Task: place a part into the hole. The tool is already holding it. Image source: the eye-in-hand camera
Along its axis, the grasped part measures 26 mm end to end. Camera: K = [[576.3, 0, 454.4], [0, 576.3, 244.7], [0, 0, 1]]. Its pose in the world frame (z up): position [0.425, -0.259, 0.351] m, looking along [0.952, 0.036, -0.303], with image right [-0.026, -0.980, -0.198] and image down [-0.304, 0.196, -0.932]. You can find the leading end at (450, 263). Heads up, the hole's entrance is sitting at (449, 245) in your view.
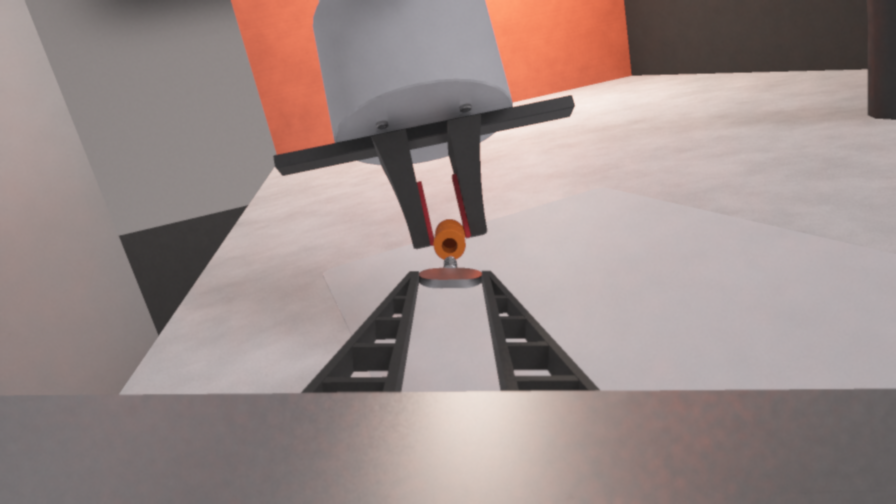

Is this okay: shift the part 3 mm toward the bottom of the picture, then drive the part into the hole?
No. That move goes the wrong way. Shift the part 3 mm toward the top of the picture. Then slide it straight in.
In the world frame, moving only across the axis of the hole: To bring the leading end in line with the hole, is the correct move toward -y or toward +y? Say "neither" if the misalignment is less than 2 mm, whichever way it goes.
neither
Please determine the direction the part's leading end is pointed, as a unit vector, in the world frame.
[1.00, 0.00, -0.08]
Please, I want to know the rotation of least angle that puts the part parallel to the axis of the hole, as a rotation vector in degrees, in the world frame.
[0, 0, 0]
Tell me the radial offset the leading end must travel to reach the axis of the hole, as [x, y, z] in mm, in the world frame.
[0.3, -0.5, 3.2]
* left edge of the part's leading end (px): (443, 263)
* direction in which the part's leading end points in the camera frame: [-0.01, -0.23, 0.97]
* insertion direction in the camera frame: [-0.01, -0.23, 0.97]
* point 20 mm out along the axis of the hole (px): (449, 258)
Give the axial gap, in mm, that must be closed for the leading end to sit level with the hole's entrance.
Hard to tell when looking along the axis: about 0 to 19 mm. A look from the side would help.
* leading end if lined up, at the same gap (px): (449, 254)
